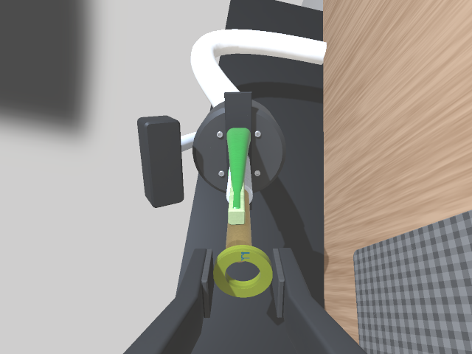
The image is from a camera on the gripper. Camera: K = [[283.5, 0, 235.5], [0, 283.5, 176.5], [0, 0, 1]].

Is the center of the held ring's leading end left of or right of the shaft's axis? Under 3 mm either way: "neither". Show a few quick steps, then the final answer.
Leading end at (242, 267), shaft at (238, 251)
Gap along the axis ≈ 2.7 mm
Pushed straight on, it lands at (242, 263)
Its miss has a component of 4.1 px right
Scale that way ≈ 2.49 px/mm
Offset = 4.1 / 2.49 = 1.6 mm
Answer: neither
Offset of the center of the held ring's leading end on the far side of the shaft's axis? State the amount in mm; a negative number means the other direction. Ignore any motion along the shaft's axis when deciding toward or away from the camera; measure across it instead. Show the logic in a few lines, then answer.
Leading end at (242, 267), shaft at (238, 251)
Gap along the axis ≈ 2.7 mm
Pushed straight on, it lands at (242, 263)
Its miss has a component of 12.1 px away from the camera
Scale that way ≈ 2.06 px/mm
Offset = 12.1 / 2.06 = 5.9 mm
Answer: 5.9
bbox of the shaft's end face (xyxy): [225, 240, 252, 262]
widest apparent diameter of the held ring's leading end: 57 px
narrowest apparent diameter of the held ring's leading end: 45 px
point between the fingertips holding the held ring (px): (242, 265)
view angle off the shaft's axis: 36°
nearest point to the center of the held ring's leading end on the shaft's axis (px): (238, 255)
